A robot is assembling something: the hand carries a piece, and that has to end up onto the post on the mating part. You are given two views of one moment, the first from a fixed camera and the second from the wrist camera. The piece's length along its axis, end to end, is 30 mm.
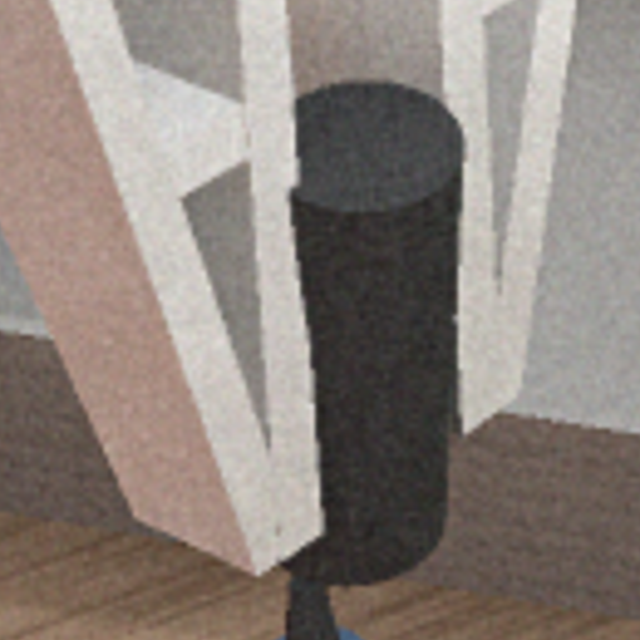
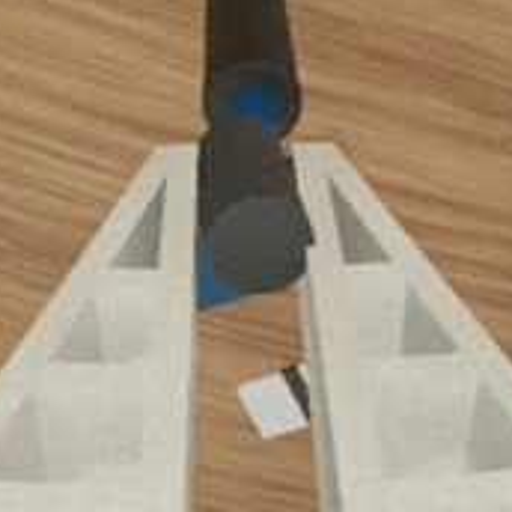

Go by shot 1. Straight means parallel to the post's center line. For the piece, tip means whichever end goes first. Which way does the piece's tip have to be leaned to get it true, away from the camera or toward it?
Toward
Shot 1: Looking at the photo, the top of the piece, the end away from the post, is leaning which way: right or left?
right
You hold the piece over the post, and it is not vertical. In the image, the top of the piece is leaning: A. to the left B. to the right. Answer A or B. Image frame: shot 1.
B
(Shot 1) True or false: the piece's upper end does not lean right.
false
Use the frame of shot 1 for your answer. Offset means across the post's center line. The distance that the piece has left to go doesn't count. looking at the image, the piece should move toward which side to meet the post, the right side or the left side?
the left side
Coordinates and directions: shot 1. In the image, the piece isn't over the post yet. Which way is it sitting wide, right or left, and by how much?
Right, 3.0 mm
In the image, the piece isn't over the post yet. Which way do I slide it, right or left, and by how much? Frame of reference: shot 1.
Left, 3.0 mm
